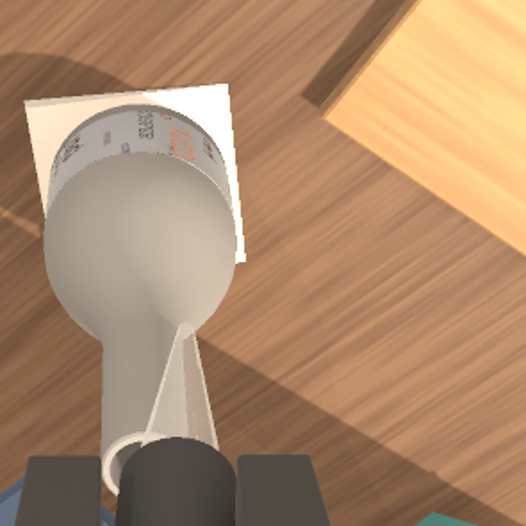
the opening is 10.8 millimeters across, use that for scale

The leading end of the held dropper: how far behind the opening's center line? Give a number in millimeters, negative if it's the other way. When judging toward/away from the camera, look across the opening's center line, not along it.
-31

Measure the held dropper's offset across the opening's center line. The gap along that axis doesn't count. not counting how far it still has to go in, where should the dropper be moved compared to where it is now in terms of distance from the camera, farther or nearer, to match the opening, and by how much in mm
farther, 31 mm

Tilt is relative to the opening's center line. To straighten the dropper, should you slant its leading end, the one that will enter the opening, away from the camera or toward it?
toward

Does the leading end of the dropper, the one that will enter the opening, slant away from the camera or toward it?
away

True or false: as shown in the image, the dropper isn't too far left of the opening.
True

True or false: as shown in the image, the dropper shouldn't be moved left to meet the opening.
False

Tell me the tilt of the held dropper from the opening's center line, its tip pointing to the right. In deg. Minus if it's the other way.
4

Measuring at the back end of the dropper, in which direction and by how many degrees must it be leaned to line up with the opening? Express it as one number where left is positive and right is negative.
-4°
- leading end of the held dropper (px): (186, 328)
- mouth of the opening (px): (145, 470)
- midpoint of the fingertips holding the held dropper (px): (168, 505)
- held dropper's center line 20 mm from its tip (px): (182, 411)
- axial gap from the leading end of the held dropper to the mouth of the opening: 11 mm
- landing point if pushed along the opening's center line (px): (183, 286)
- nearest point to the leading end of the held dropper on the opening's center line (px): (146, 517)
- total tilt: 4°
